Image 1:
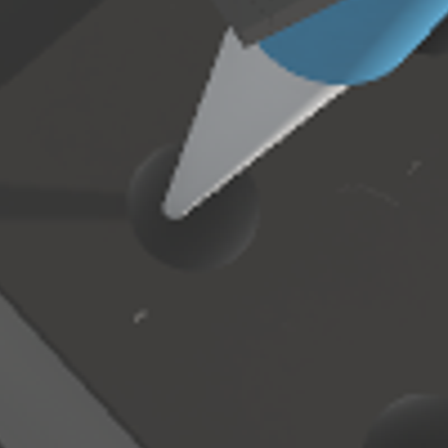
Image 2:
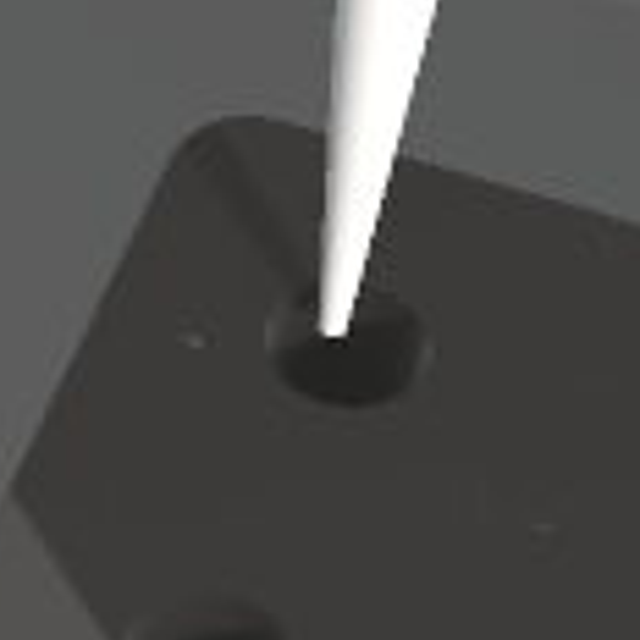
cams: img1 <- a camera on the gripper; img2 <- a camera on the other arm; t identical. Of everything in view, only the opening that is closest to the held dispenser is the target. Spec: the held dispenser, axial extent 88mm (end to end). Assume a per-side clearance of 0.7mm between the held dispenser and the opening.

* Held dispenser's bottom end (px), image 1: (174, 207)
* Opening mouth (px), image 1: (193, 205)
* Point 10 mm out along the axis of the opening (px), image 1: (221, 170)
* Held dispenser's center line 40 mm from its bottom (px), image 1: (308, 23)
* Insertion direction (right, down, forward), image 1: [-0.10, 0.19, 0.98]
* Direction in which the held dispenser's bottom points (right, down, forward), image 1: [-0.10, 0.19, 0.98]
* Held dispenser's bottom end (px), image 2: (332, 326)
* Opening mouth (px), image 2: (347, 343)
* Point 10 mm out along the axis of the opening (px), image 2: (368, 217)
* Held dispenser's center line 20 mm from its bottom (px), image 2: (375, 62)
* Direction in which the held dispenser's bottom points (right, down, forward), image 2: [0.01, 0.56, 0.83]
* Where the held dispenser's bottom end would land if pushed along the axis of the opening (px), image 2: (332, 328)
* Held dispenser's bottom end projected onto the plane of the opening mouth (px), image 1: (174, 208)
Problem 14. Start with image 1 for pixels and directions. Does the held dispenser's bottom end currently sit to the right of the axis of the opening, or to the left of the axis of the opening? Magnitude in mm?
Left, 1.3 mm
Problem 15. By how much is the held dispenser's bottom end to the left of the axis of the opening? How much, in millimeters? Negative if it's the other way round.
1.3
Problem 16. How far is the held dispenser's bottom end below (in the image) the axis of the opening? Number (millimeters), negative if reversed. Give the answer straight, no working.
0.2
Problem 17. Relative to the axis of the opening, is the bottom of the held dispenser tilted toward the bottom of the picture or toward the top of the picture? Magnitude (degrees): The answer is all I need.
0°
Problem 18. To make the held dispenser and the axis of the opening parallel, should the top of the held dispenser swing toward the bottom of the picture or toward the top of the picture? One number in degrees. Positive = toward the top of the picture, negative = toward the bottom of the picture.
0
